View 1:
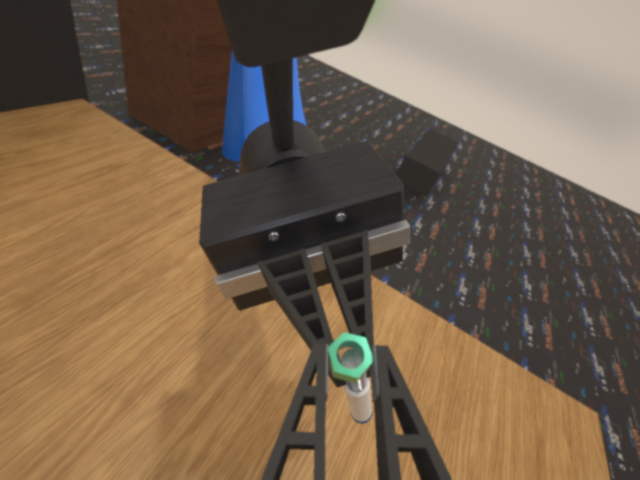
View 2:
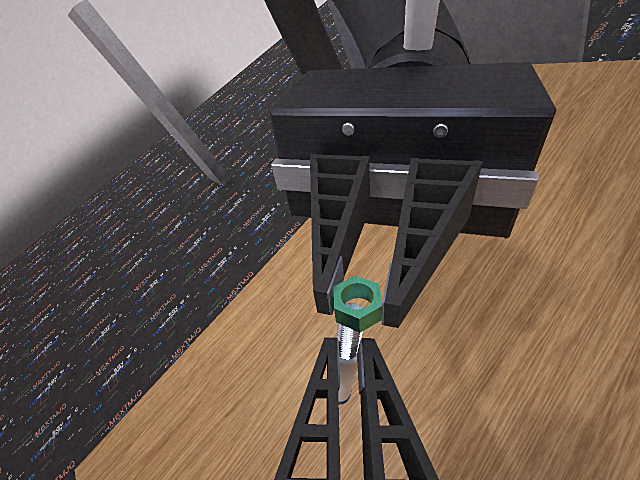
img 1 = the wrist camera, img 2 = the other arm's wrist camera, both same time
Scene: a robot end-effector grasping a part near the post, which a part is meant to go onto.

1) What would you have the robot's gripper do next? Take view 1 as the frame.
Swing the part's tail end 8.1° to the left and 5.0° further from the camera, pivoting on its leading end. Move the part 1.4 mm to the right and 0.6 mm further from the camera. Then push it straight on.
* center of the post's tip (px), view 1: [352, 359]
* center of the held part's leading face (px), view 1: [348, 360]
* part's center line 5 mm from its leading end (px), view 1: [349, 356]
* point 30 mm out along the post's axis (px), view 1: [345, 317]
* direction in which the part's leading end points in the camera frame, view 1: [-0.01, 0.60, 0.80]
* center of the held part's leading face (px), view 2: [358, 310]
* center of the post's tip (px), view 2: [352, 314]
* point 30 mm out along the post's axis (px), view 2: [364, 245]
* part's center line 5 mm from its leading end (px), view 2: [357, 299]
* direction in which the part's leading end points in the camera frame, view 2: [0.11, 0.74, 0.66]
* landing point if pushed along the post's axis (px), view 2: [357, 312]
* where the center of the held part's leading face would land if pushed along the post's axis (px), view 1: [348, 362]
